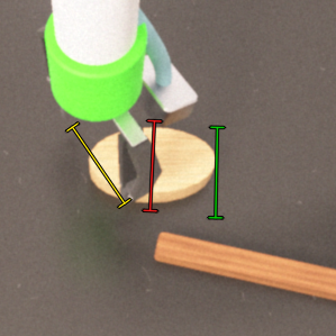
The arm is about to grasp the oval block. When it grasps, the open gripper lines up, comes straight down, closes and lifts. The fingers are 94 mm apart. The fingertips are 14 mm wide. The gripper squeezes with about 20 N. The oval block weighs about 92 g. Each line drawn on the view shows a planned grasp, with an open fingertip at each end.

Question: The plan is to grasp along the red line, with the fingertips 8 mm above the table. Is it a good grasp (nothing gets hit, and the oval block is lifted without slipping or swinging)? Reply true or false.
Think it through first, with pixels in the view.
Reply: Open fingertips: (150, 210) and (154, 121)
Way in: clear.
The fingers overlap it by 17 mm from their tips.
Width at the pads: 65 mm
Once gripped, the pads press on it head-on.
Weight: about 92 g
Center of mass: (151, 165), 1 mm horizontally from the middle of where it's gripped
The pads can hold that.
Answer: true
